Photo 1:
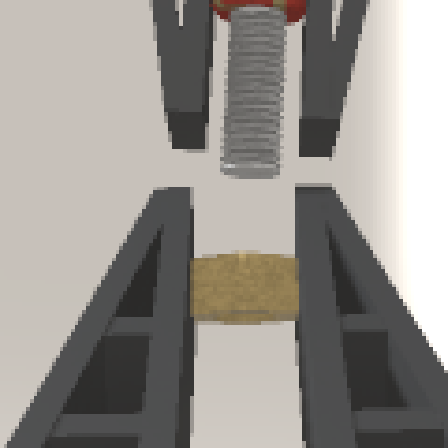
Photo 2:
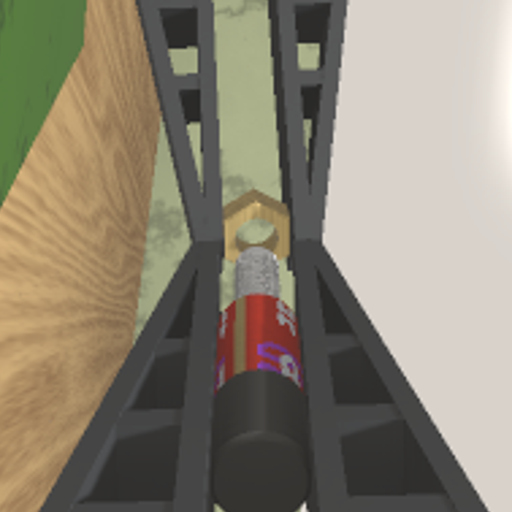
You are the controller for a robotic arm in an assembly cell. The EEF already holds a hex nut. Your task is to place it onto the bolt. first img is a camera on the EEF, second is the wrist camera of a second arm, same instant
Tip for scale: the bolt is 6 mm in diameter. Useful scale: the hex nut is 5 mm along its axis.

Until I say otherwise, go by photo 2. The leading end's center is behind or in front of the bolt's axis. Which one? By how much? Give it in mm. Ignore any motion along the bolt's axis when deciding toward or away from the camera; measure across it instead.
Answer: 0.0 mm
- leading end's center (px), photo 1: (244, 261)
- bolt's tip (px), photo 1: (250, 173)
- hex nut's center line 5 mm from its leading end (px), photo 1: (245, 316)
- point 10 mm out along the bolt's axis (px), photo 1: (244, 280)
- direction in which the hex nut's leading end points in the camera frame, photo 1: [-0.02, -0.92, 0.40]
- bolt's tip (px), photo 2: (256, 266)
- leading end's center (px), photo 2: (256, 238)
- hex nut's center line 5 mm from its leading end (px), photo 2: (254, 224)
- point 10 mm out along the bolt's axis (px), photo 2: (256, 233)
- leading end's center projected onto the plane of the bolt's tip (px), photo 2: (257, 266)
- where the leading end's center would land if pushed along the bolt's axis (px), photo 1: (249, 173)
